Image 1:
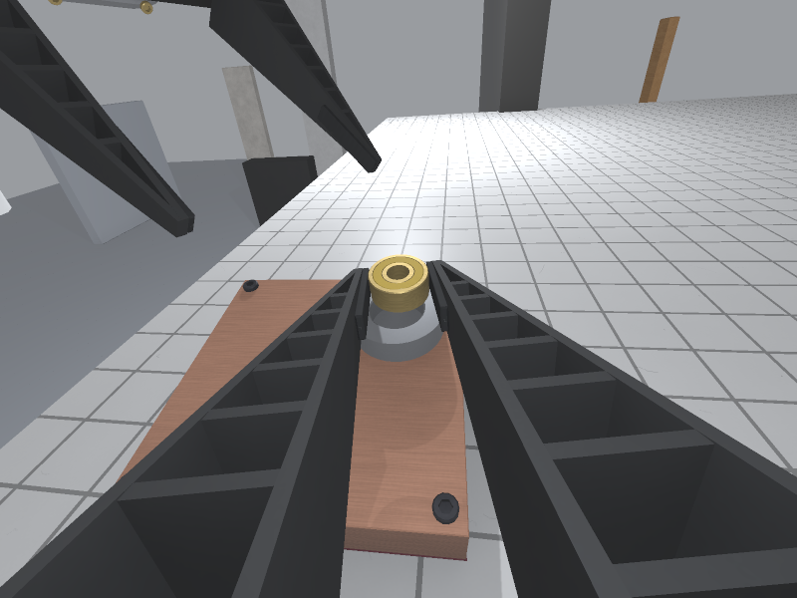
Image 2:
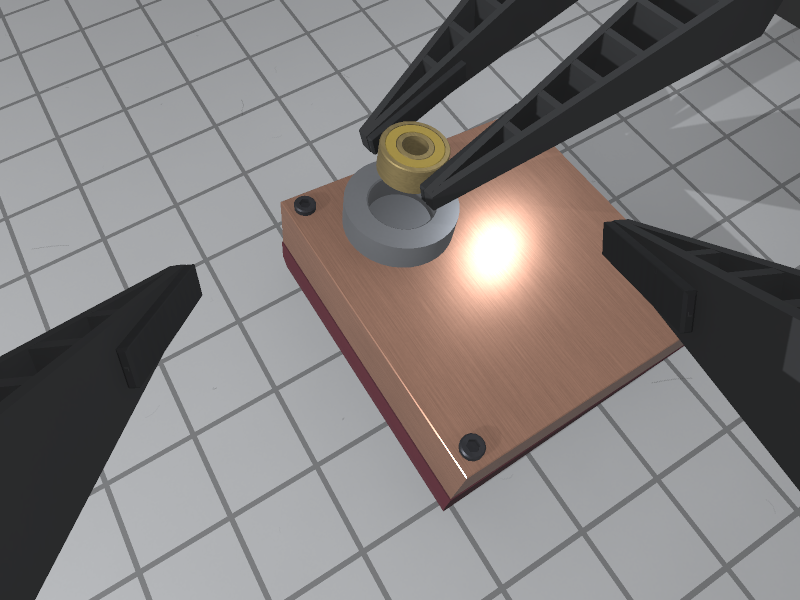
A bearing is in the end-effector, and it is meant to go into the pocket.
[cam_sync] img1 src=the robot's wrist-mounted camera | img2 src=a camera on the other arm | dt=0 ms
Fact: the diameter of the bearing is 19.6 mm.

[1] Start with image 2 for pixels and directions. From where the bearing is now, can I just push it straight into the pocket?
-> No. Move the bearing 0.6 mm to the left and 3.7 mm toward the viewer. Then slide it straight in.

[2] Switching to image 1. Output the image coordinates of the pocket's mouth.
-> (396, 307)

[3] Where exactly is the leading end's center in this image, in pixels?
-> (400, 291)

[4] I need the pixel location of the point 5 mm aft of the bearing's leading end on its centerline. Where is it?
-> (398, 280)

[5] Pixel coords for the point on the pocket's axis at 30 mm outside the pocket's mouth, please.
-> (388, 236)

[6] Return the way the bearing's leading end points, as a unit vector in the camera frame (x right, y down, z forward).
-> [0.08, 0.72, 0.69]

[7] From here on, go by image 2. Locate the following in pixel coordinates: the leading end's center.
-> (410, 167)

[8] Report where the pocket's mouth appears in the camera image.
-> (402, 201)

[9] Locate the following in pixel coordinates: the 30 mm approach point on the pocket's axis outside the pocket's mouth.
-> (417, 122)

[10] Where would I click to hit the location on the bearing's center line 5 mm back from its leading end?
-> (413, 154)

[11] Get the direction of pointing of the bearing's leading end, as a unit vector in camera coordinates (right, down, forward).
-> [-0.14, 0.53, 0.84]

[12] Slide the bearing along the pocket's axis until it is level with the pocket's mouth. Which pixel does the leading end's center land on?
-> (405, 192)

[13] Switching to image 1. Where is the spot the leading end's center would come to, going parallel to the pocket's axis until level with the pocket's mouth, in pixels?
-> (402, 313)
